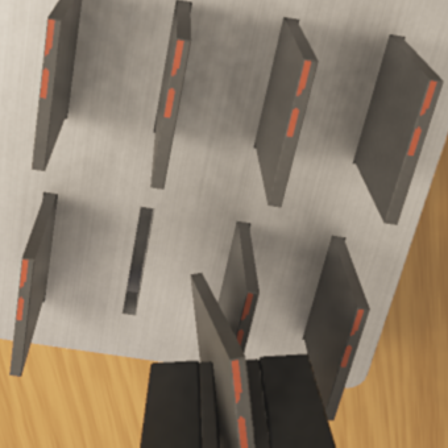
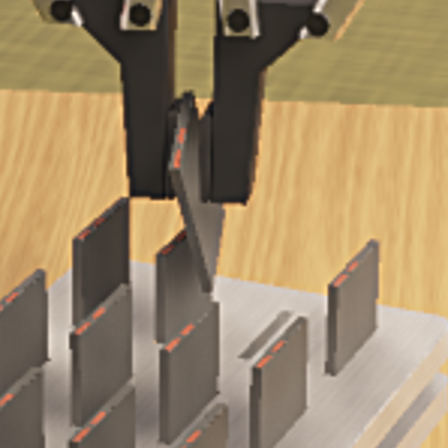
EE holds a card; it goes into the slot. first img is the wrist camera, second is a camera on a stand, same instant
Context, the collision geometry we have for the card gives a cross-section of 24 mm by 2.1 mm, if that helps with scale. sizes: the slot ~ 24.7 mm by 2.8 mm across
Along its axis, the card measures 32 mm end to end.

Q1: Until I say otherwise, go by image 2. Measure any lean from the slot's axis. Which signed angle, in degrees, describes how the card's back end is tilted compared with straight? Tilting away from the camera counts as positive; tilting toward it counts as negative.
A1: -16°

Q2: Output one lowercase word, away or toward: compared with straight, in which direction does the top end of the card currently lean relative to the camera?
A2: toward

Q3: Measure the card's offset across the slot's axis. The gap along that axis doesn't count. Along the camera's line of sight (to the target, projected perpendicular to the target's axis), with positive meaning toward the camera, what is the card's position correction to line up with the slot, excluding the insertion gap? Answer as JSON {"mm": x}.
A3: {"mm": 8}

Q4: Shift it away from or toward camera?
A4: Toward

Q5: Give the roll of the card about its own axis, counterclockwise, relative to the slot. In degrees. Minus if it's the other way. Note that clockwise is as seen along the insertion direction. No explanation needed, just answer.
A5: 15

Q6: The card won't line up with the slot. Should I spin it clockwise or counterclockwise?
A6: Spin it 15° clockwise.
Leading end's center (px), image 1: (203, 341)
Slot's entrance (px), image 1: (138, 262)
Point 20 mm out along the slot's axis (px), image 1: (130, 339)
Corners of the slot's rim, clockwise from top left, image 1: (140, 206), (155, 208), (135, 315), (122, 313)
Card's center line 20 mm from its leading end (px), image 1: (227, 401)
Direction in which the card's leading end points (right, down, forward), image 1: [-0.13, -0.02, 0.99]
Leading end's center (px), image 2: (214, 253)
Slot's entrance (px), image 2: (266, 334)
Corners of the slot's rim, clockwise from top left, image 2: (282, 310), (295, 312), (250, 360), (237, 357)
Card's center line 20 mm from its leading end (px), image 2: (193, 176)
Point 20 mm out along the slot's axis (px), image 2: (268, 243)
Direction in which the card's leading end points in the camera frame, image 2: [0.19, 0.70, 0.69]
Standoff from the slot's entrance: 14 mm
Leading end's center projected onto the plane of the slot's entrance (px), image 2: (213, 317)
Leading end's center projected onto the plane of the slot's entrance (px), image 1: (201, 287)
